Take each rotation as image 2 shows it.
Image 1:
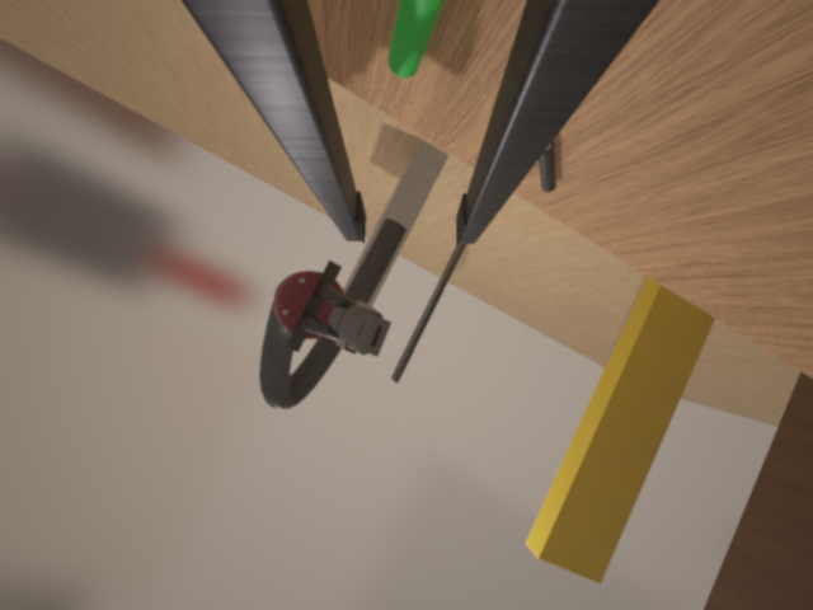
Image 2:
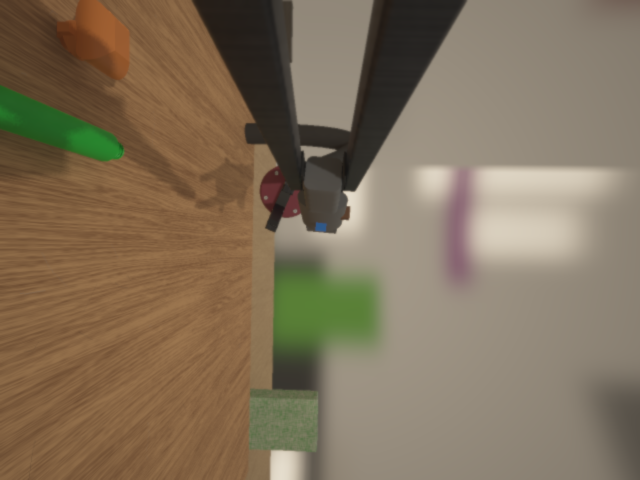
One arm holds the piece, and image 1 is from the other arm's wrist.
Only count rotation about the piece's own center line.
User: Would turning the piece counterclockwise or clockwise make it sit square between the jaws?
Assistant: counterclockwise
